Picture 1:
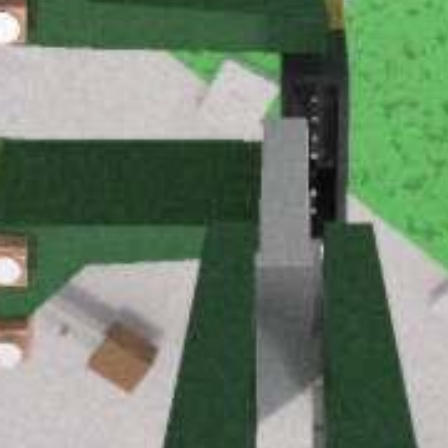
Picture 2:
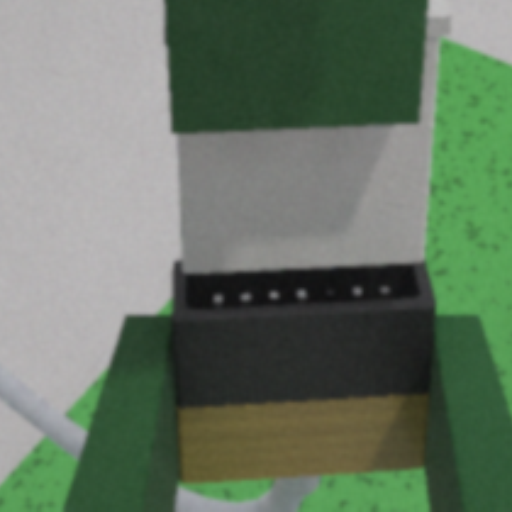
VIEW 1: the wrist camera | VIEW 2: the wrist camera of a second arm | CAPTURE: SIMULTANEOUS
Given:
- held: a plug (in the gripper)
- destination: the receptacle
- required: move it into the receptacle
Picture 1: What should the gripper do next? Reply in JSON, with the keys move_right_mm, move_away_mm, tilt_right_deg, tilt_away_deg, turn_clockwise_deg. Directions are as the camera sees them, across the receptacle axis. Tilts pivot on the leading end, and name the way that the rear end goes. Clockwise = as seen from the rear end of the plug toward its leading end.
{"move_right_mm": 3.8, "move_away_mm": 0.4, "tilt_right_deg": 0, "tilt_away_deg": 0, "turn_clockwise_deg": 0}
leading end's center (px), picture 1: (286, 195)
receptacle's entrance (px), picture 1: (314, 163)
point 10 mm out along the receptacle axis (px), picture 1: (315, 209)
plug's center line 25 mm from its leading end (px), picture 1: (284, 337)
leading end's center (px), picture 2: (302, 250)
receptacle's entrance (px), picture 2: (302, 283)
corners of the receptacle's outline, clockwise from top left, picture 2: (185, 268), (411, 257), (422, 298), (185, 310)
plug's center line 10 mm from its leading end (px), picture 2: (303, 170)
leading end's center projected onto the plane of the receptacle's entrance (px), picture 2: (301, 309)
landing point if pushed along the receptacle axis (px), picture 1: (286, 160)
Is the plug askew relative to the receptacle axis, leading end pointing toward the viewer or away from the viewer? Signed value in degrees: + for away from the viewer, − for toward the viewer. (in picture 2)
0
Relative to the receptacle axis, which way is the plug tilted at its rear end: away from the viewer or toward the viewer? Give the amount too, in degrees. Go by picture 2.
0 degrees
